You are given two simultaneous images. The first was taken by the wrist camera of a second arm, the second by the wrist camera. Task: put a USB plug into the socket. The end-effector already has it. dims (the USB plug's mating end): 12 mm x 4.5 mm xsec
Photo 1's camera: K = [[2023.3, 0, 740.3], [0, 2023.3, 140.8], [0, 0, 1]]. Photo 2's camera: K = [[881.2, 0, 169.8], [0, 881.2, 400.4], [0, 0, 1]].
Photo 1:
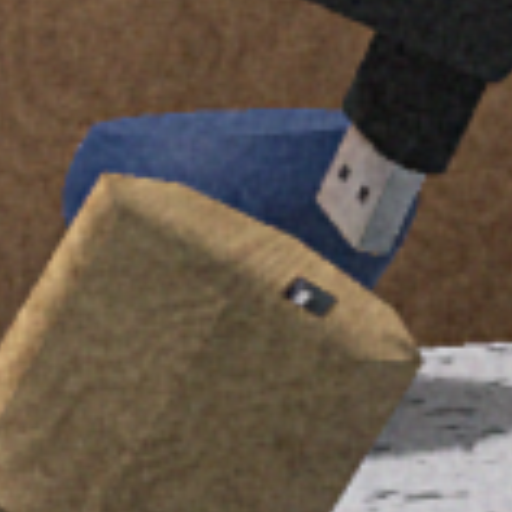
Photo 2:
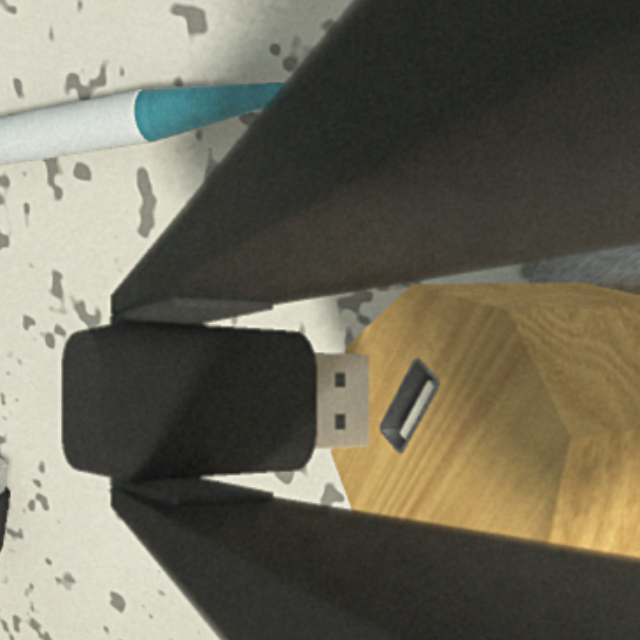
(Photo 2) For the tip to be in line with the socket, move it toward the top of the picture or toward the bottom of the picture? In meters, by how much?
0.0014 m down
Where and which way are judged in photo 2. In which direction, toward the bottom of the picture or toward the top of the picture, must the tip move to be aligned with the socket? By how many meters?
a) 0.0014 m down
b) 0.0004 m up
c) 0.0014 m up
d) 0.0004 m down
a
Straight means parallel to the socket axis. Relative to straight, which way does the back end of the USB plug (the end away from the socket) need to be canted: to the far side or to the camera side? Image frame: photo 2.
Far side
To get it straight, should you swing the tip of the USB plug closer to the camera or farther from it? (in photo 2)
closer
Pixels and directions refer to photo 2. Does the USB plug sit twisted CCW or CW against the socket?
It sits twisted 40° CCW.
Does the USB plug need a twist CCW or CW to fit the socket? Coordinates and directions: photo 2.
It needs a 40° twist CW.
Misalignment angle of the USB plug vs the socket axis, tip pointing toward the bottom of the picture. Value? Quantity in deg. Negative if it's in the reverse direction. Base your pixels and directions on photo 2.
+3
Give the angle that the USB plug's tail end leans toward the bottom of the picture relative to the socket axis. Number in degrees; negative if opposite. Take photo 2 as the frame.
-3
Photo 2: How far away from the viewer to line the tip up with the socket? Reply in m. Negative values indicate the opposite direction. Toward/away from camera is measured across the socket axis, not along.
+0.0015
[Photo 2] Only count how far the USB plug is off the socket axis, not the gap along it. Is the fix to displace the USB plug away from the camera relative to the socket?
Yes
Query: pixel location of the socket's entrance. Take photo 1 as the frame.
[310, 297]
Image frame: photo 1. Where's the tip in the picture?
[350, 228]
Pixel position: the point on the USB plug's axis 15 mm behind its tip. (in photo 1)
[402, 118]
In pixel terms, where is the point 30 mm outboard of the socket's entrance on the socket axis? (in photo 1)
[438, 84]
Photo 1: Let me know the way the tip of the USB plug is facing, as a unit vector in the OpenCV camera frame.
[-0.45, 0.86, 0.23]
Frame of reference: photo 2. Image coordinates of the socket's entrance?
[408, 406]
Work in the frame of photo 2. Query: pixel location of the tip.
[356, 400]
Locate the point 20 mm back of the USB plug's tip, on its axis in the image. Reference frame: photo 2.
[243, 400]
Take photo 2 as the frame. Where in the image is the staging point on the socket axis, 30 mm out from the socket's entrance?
[222, 423]
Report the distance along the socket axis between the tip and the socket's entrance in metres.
0.0101 m
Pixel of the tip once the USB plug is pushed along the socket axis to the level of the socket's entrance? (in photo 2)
[414, 395]
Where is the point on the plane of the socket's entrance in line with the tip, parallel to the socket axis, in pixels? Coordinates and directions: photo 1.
[306, 299]
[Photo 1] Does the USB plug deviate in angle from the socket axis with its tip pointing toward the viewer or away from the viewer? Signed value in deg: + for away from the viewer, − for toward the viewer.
+9
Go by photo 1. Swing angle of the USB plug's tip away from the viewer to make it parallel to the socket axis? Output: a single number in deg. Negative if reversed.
-9
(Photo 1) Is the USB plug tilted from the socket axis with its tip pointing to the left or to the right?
right
